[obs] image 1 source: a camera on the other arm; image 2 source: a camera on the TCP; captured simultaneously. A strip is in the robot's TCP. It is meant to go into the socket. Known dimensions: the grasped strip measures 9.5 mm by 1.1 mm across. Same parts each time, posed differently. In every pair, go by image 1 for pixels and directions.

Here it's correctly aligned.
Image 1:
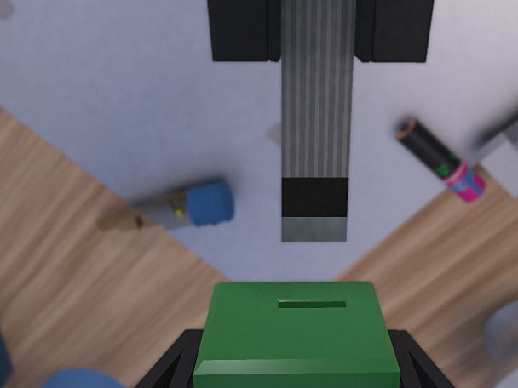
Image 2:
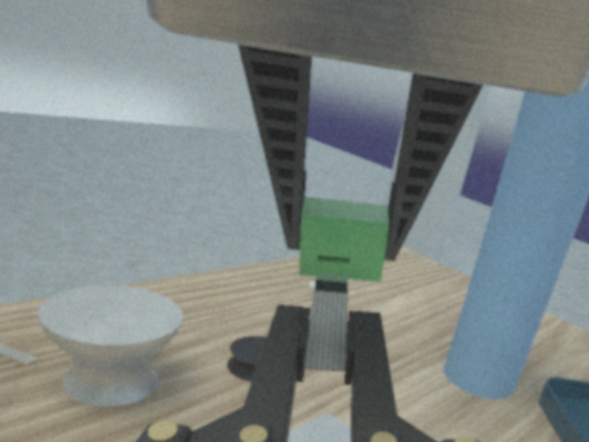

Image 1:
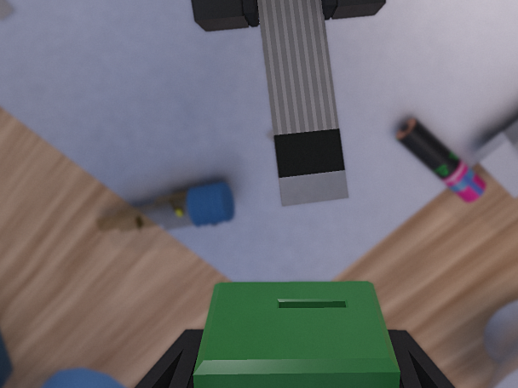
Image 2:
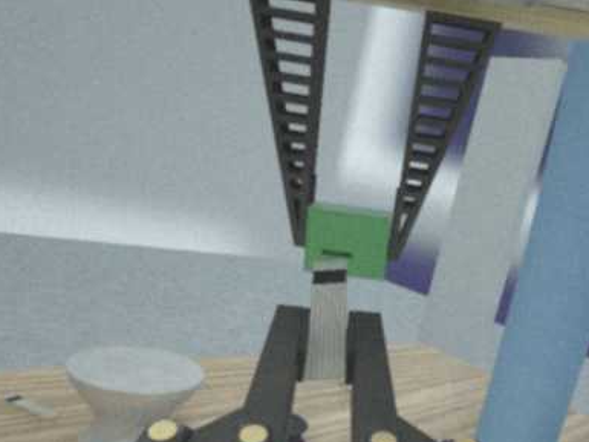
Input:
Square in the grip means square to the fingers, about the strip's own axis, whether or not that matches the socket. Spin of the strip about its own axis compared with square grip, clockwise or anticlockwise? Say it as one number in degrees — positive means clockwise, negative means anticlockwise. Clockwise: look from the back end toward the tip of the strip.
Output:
-10
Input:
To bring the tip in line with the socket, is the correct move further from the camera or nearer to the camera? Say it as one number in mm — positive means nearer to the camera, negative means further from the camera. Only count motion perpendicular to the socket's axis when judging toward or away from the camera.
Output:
-1.4
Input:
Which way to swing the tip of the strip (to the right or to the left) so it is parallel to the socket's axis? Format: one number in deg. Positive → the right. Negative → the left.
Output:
-9
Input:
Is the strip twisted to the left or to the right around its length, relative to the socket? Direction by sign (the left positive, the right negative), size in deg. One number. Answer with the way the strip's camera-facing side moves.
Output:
-10
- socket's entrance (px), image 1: (312, 303)
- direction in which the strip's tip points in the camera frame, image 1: [0.13, 0.99, -0.09]
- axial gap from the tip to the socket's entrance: 17.3 mm

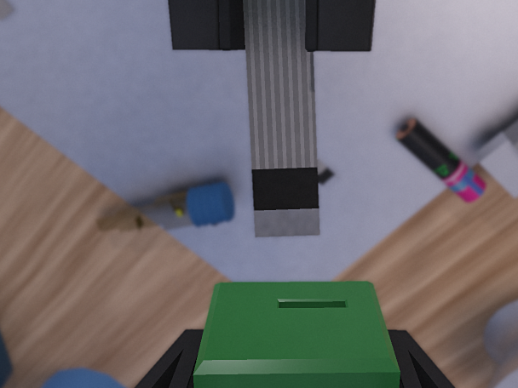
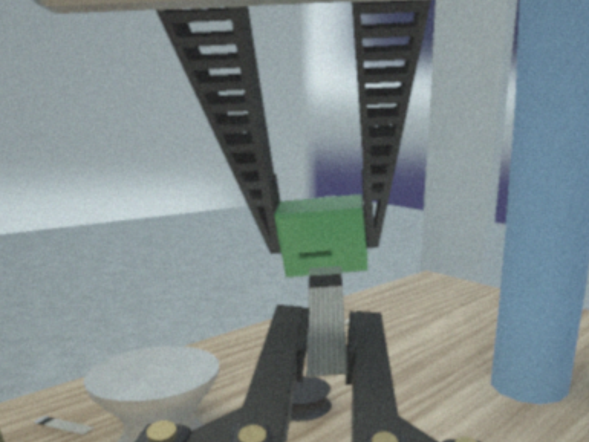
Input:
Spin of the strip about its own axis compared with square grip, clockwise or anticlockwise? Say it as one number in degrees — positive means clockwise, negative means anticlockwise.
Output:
-8
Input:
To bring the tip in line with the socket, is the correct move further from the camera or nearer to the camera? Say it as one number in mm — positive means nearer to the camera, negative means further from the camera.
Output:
0.0
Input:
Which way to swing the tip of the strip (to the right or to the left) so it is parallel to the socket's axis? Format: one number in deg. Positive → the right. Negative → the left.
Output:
-3
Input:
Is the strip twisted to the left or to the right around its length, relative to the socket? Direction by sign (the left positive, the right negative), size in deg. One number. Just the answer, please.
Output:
2
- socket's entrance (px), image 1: (312, 303)
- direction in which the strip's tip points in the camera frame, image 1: [0.04, 0.99, 0.11]
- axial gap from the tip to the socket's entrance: 11.4 mm

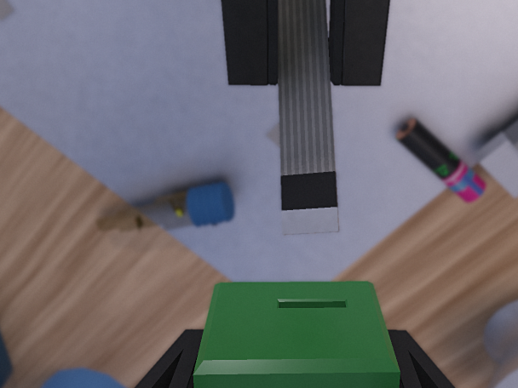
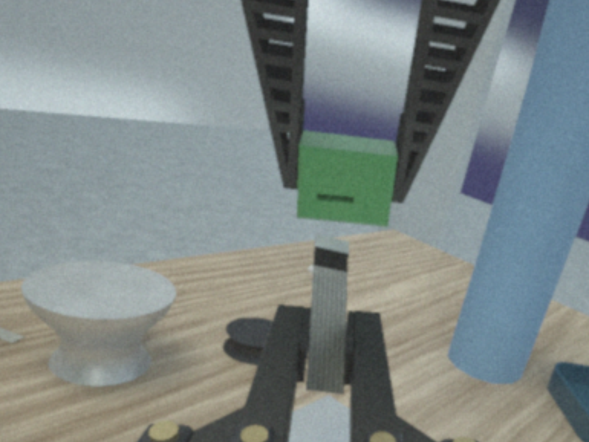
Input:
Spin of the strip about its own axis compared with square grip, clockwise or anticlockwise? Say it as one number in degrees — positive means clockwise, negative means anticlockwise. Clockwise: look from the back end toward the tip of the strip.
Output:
16
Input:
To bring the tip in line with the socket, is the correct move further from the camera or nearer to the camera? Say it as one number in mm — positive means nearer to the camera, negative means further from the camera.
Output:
8.9
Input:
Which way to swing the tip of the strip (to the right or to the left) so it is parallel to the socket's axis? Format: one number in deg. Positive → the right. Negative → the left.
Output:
-4
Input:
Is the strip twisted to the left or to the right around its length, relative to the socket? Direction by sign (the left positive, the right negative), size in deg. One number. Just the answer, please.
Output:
15
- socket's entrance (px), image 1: (312, 303)
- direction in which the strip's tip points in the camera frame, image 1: [0.04, 0.97, -0.24]
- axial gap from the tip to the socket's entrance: 7.4 mm

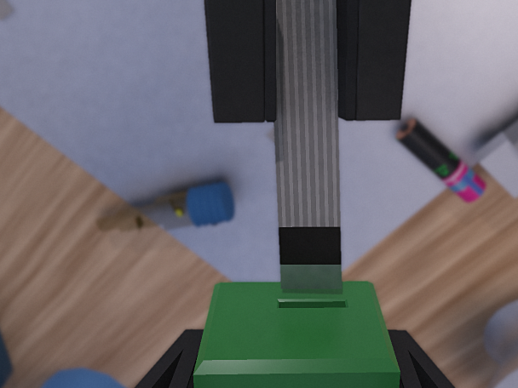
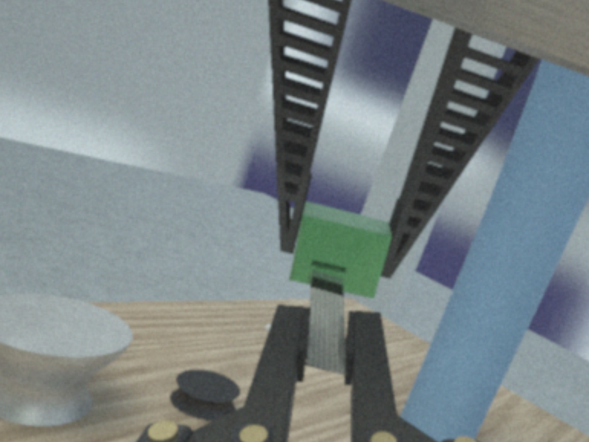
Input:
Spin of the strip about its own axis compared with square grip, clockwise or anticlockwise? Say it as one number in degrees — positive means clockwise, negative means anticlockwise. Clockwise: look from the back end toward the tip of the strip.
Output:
15
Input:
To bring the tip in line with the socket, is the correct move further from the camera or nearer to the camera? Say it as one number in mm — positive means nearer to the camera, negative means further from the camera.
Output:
2.1
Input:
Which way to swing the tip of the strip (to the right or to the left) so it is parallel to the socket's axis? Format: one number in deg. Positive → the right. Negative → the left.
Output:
-3
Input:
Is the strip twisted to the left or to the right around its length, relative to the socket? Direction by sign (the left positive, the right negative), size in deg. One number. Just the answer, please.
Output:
6
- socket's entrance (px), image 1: (312, 303)
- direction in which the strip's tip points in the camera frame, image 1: [0.03, 0.98, 0.18]
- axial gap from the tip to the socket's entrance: 1.5 mm

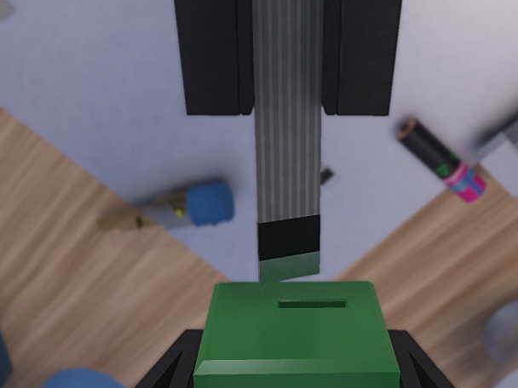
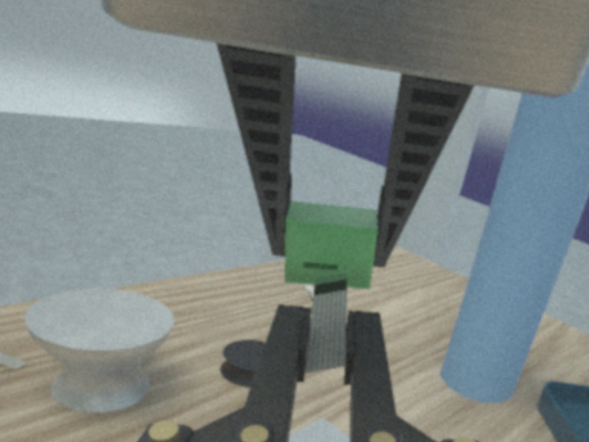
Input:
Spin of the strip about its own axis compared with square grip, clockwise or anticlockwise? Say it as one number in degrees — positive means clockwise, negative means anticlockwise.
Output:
-17
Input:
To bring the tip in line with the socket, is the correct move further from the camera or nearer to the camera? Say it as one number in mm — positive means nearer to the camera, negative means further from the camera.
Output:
1.0
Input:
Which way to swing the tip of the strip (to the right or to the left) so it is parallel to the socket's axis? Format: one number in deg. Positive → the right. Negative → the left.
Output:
-1
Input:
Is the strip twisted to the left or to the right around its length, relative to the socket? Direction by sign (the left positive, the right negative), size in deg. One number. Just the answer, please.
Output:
-17
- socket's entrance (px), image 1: (312, 303)
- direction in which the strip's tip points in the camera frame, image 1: [0.00, 0.95, 0.31]
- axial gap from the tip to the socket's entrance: 3.8 mm
